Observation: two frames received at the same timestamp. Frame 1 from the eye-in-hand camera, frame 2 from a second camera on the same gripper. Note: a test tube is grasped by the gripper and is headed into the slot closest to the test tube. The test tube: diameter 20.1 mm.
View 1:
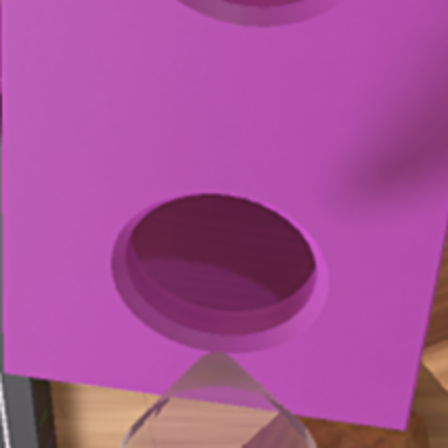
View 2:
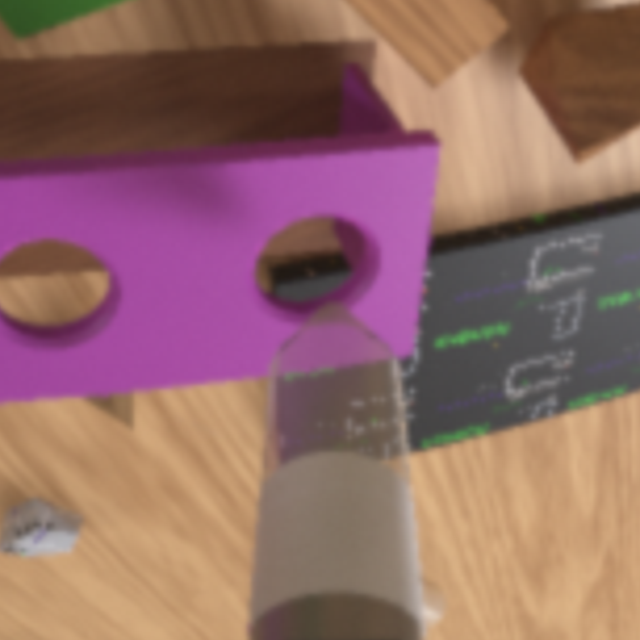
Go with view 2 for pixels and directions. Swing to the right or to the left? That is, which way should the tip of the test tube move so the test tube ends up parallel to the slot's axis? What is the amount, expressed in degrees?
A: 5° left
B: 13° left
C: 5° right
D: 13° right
B
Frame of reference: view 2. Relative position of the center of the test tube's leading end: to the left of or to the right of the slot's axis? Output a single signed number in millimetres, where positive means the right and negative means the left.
-0.2
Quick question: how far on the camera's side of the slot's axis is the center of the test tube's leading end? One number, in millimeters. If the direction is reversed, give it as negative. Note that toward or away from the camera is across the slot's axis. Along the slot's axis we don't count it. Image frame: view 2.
1.6
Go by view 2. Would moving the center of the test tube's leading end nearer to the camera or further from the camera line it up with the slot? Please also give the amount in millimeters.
1.6 mm further
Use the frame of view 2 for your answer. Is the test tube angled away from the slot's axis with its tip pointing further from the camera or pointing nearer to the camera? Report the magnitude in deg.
12° further
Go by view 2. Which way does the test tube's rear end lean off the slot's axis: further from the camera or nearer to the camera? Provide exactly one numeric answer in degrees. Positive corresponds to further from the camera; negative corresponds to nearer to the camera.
-12
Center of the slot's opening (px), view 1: (219, 275)
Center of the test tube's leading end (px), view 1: (216, 372)
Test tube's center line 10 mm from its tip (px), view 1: (216, 428)
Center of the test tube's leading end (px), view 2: (334, 314)
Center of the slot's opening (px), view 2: (315, 270)
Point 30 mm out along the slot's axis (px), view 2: (364, 378)
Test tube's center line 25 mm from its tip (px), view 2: (334, 404)
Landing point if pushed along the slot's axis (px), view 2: (311, 264)
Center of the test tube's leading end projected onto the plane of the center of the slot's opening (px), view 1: (231, 273)
